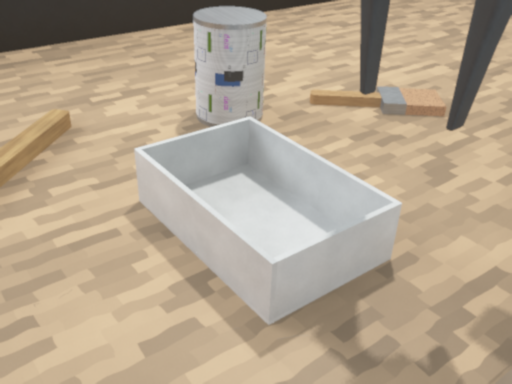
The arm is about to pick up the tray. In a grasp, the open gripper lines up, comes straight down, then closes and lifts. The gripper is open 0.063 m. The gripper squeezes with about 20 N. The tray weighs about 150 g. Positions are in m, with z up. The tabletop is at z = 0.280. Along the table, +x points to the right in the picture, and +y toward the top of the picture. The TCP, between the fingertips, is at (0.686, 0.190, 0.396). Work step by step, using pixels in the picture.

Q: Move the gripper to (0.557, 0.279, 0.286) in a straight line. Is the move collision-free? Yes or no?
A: Path of the gripper's tip: (408, 109) to (213, 183)
Height above the table: 0.116 m to 0.006 m
After 0.160 m, a finger hits the tray at (215, 128).
Answer: No
